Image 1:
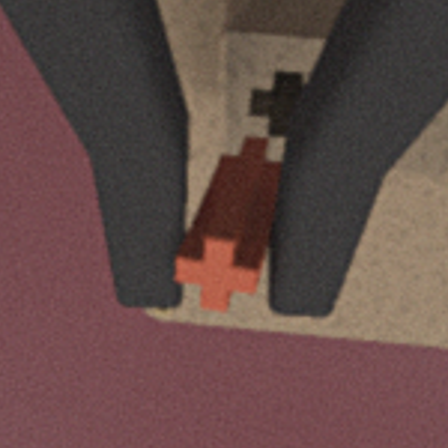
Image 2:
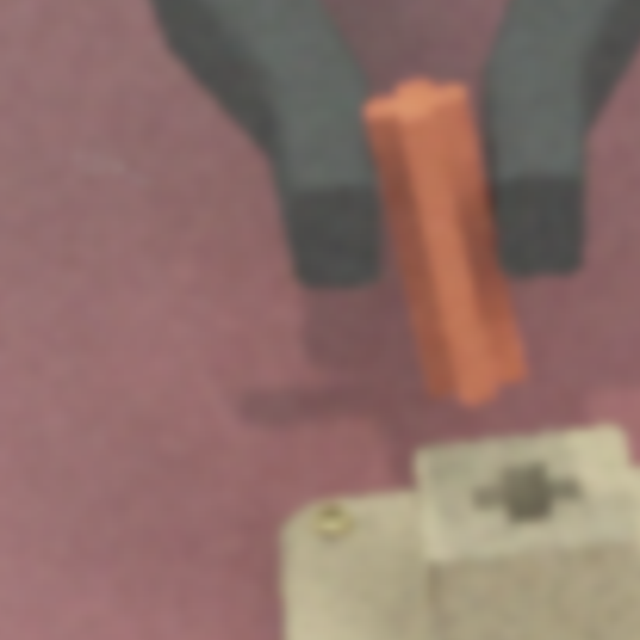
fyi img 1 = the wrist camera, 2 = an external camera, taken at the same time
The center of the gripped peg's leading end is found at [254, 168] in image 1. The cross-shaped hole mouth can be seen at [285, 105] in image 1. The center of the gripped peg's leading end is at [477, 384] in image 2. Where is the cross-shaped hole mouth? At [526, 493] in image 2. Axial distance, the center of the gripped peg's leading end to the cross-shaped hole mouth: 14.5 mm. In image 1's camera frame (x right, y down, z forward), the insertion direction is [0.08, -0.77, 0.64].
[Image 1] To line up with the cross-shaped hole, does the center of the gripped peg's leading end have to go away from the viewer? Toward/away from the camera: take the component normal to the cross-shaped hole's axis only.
No
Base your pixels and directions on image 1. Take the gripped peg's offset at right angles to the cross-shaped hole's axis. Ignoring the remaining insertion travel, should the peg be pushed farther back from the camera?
No.
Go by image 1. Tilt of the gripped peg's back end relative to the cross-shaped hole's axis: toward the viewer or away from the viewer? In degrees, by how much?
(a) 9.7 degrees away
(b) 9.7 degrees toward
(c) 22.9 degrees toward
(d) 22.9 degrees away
b
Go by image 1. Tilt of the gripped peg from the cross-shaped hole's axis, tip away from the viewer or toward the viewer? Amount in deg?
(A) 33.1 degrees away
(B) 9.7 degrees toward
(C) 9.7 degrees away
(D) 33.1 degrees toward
C
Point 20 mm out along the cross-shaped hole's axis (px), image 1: [282, 182]
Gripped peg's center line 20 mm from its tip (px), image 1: [230, 234]
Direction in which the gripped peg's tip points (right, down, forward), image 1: [0.19, -0.64, 0.75]
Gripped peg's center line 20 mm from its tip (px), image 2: [436, 198]
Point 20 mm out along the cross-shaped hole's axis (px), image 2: [511, 322]
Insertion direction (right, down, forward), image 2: [0.06, 0.91, 0.41]
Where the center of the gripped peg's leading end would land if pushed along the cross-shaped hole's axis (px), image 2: [488, 507]
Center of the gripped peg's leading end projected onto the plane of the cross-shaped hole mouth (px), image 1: [258, 114]
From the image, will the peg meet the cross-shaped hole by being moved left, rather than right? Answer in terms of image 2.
No
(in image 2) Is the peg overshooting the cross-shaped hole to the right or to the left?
left
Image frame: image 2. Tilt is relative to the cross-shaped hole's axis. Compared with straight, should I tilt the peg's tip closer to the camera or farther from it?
Farther from the camera.
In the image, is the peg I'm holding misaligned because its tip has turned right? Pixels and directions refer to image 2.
Yes
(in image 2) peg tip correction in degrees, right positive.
-6.9
